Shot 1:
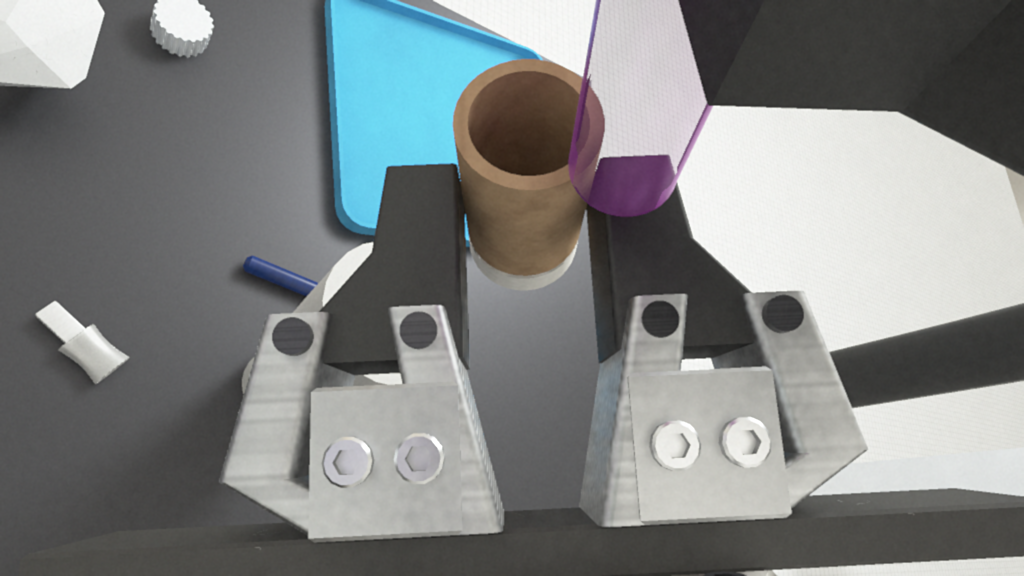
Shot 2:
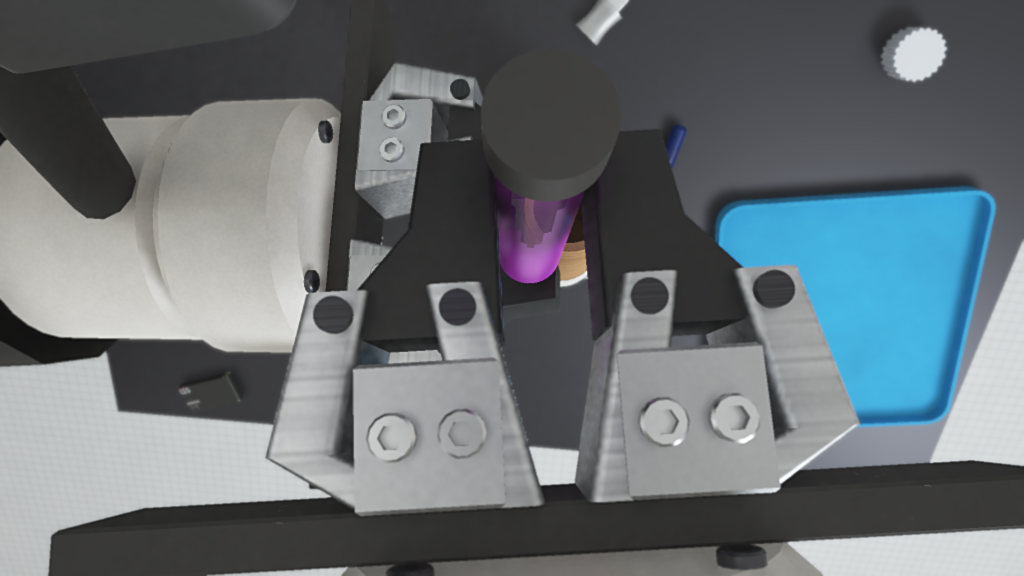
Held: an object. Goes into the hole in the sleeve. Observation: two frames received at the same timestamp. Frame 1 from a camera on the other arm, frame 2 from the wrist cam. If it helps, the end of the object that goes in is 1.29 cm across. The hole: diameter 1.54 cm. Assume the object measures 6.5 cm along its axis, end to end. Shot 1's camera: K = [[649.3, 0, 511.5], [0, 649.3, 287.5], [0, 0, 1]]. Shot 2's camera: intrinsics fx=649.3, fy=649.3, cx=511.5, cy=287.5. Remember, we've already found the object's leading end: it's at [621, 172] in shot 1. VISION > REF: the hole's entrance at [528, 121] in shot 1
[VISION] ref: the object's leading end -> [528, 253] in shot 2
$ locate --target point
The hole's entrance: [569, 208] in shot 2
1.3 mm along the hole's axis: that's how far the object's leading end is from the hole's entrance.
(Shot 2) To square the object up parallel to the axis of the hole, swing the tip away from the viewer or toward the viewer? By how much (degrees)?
0 deg

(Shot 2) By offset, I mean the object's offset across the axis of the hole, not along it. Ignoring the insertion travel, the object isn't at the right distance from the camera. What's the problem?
It's too close to the camera.

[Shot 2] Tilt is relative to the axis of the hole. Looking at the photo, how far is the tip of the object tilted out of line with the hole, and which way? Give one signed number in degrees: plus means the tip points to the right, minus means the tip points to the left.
-2°

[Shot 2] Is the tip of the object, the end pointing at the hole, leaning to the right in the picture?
No

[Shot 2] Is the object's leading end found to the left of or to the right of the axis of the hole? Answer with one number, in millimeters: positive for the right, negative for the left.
-7

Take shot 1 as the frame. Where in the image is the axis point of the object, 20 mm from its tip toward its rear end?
[657, 57]

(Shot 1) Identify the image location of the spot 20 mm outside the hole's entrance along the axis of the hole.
[534, 3]

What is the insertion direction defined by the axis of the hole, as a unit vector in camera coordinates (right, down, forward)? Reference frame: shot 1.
[0.00, 0.33, 0.94]

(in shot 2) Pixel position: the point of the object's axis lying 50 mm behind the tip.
[543, 163]

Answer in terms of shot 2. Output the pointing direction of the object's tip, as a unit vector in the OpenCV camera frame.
[-0.01, 0.19, 0.98]

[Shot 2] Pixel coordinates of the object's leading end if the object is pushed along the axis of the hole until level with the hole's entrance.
[528, 255]

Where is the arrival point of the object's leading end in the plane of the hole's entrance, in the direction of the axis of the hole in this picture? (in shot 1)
[619, 177]
